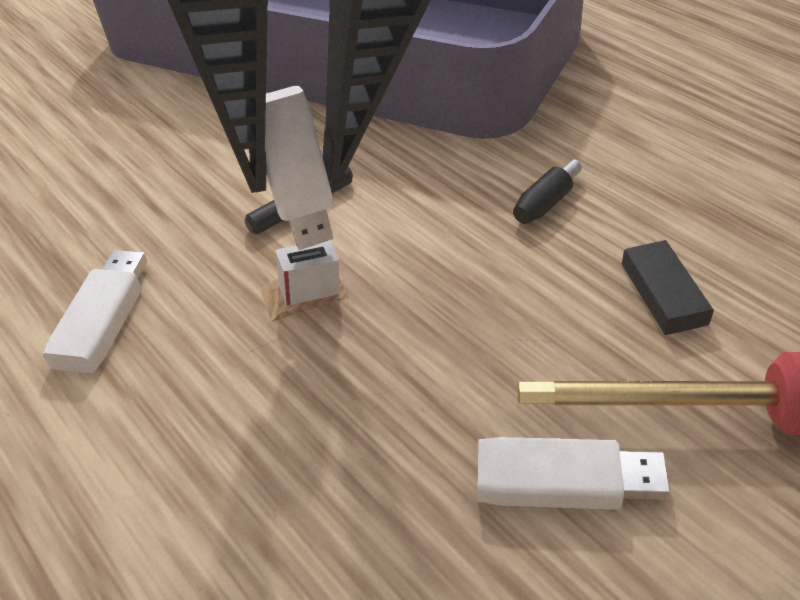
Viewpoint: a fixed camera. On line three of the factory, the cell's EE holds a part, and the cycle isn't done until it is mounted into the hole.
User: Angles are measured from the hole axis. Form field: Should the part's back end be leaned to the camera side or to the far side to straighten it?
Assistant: The back end should be leaned 14° to the camera side.
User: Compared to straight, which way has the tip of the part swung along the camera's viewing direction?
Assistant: Toward the camera
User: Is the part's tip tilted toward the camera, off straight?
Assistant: Yes.
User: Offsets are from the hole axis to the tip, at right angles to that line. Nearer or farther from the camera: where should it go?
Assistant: nearer
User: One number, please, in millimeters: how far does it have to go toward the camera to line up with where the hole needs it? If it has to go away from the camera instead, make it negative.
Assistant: +1.3 mm
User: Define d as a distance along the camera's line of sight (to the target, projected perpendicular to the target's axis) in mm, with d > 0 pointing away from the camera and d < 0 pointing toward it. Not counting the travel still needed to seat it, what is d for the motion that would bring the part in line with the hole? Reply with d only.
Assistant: -1.3
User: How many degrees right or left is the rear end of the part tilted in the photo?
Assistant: 11° left.
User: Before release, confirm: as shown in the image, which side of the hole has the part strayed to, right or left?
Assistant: Right
